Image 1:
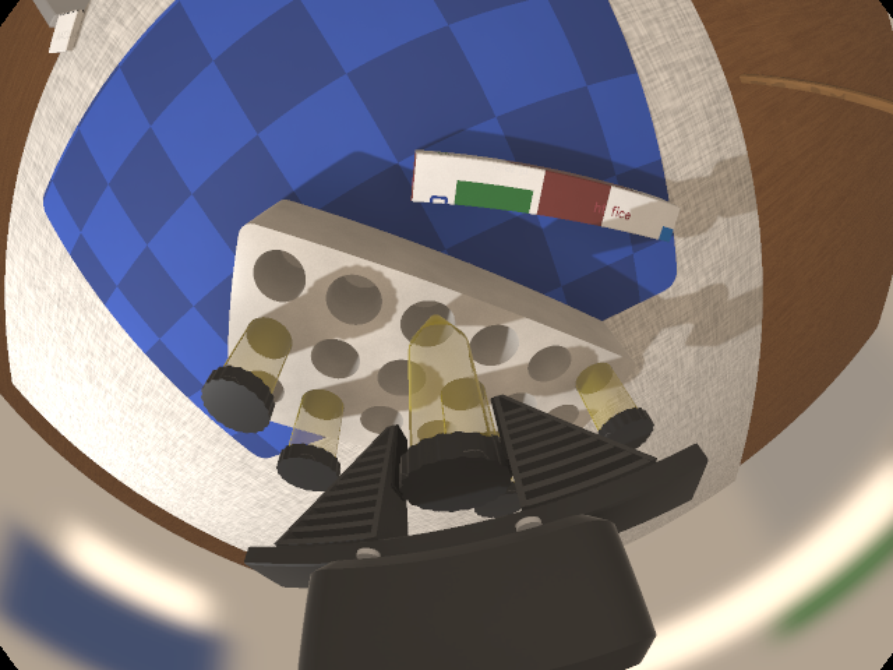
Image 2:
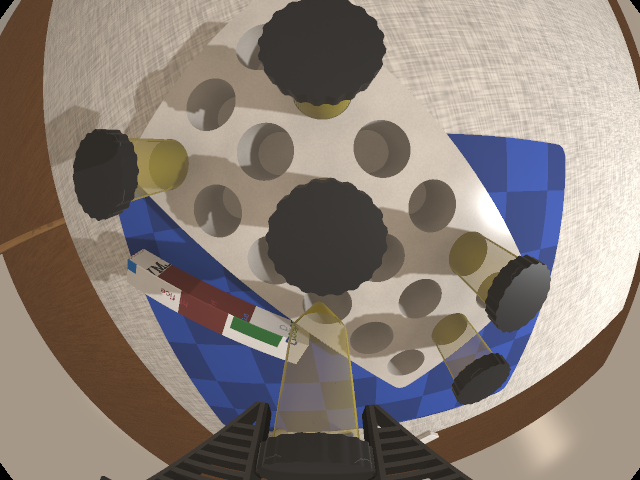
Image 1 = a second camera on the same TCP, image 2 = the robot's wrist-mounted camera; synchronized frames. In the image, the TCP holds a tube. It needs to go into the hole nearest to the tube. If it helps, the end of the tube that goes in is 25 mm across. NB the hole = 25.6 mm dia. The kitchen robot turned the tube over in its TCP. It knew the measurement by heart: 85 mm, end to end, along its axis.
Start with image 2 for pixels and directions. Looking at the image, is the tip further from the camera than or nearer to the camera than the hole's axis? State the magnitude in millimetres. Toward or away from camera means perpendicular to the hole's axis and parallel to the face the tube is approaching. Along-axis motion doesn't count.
further, 0.9 mm
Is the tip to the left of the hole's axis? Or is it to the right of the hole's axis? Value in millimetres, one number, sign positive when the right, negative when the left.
-4.2
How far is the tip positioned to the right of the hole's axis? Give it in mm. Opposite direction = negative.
-4.2
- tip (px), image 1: (435, 320)
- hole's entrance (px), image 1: (427, 324)
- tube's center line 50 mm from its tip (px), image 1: (445, 398)
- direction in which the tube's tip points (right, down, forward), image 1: [-0.10, -0.57, 0.81]
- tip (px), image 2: (319, 306)
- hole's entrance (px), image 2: (327, 305)
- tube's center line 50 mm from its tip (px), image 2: (317, 384)
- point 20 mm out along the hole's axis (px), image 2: (328, 329)
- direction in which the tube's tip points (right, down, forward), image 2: [0.00, -0.33, 0.95]
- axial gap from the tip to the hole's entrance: 0.1 mm
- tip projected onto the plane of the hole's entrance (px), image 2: (319, 306)
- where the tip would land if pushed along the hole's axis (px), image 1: (435, 320)
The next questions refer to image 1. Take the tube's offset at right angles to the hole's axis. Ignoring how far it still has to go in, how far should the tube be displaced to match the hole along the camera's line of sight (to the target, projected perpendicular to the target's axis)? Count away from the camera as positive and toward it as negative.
+2.0 mm
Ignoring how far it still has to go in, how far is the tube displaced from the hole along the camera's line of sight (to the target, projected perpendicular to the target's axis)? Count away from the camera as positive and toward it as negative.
-2.0 mm
